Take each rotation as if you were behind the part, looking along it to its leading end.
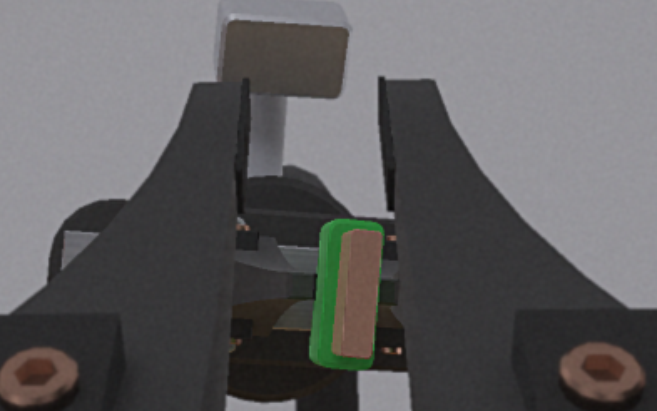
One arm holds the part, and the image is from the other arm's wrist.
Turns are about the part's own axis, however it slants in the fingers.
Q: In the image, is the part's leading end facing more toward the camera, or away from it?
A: Toward
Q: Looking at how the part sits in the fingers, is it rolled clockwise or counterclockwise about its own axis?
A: Counterclockwise
